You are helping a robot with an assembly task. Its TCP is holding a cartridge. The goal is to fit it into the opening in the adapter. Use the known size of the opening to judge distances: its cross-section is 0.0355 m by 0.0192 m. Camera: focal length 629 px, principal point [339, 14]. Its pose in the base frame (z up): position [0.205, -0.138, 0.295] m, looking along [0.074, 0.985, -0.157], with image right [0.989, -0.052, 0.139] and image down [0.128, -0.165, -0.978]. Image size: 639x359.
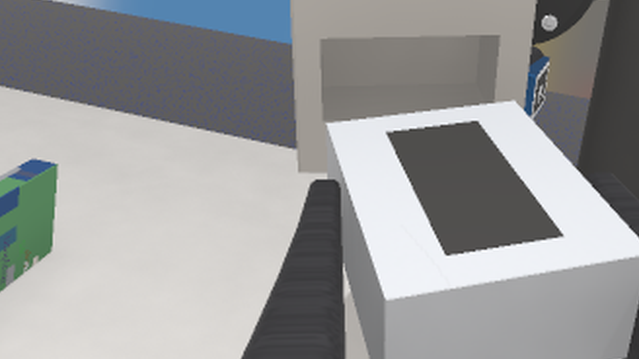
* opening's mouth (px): [408, 80]
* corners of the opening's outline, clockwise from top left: [320, 38], [500, 34], [492, 118], [322, 122]
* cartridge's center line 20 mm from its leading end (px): [462, 230]
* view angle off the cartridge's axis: 39°
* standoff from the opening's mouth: 17 mm
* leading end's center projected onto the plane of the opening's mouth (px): [409, 107]
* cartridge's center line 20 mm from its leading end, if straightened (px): [439, 232]
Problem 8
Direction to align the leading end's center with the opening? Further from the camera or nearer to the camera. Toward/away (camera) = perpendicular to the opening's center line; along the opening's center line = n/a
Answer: nearer
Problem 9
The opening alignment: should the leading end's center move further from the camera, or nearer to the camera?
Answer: nearer
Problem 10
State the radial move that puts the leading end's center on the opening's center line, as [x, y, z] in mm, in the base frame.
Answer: [-1.3, -1.4, 6.0]
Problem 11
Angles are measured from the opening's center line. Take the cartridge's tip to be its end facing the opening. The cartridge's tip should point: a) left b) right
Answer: b
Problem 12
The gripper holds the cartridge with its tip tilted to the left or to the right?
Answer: The tip is tilted to the left.
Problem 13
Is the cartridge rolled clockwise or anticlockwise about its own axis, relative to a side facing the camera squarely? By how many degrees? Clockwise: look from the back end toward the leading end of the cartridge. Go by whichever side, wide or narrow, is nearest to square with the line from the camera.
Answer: 26° clockwise
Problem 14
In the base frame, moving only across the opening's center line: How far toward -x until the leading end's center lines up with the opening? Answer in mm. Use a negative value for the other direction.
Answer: 1
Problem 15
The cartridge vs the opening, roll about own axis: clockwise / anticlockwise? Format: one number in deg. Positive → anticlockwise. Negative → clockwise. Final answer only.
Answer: 0
